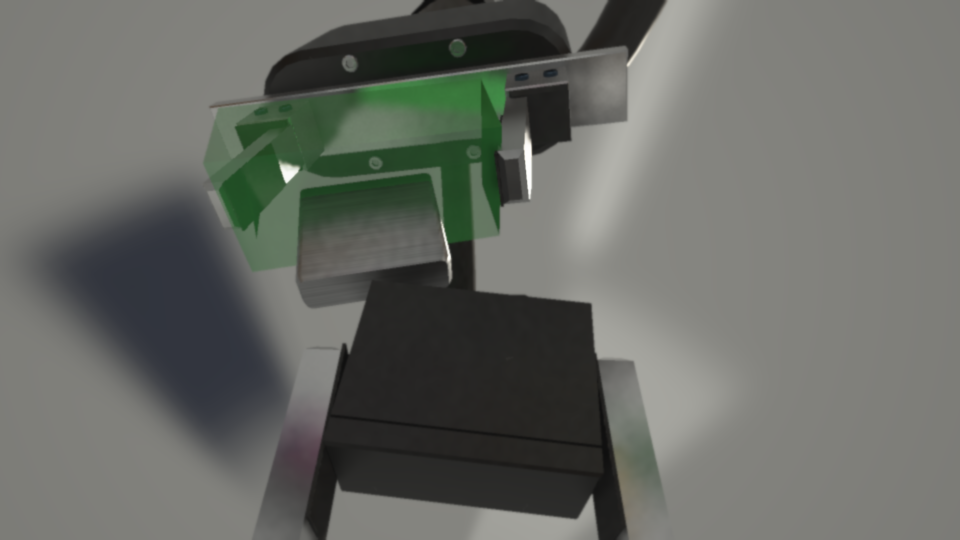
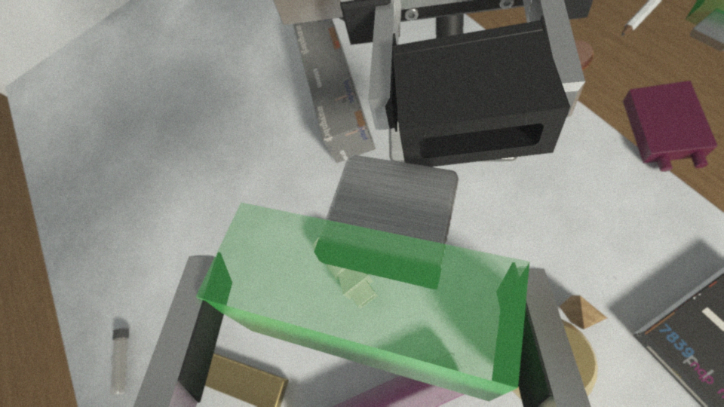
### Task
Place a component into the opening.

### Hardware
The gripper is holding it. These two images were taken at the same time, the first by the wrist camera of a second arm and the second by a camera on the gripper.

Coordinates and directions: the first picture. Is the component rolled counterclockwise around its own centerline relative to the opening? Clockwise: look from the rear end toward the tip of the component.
no

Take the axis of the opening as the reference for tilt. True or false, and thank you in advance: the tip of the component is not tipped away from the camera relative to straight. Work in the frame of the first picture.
True

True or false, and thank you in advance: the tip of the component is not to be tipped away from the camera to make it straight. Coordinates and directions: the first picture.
False

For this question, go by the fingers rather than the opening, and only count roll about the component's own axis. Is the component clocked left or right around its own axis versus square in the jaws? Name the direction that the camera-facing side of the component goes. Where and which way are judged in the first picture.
right

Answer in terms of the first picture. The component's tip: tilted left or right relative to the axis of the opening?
right

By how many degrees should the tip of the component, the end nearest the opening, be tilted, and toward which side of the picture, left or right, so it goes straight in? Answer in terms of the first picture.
16.1° to the left

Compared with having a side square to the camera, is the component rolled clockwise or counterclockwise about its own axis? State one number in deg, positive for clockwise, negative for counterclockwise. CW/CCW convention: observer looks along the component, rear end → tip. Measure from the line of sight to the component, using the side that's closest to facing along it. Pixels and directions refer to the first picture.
4.7
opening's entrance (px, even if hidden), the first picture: (478, 322)
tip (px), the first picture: (376, 284)
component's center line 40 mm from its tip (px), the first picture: (365, 162)
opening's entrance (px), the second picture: (479, 141)
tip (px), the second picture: (402, 170)
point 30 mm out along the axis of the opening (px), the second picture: (502, 257)
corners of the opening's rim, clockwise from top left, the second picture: (418, 139), (545, 122), (538, 144), (421, 159)
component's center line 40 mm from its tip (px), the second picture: (358, 327)
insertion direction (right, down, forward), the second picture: [-0.01, -0.87, 0.49]
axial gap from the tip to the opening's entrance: 4 mm
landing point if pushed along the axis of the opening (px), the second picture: (401, 157)
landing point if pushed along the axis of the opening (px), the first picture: (371, 301)

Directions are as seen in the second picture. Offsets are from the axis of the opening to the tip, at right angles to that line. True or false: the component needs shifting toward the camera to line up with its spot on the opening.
True

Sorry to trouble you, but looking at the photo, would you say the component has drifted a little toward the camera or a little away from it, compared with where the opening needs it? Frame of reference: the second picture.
away
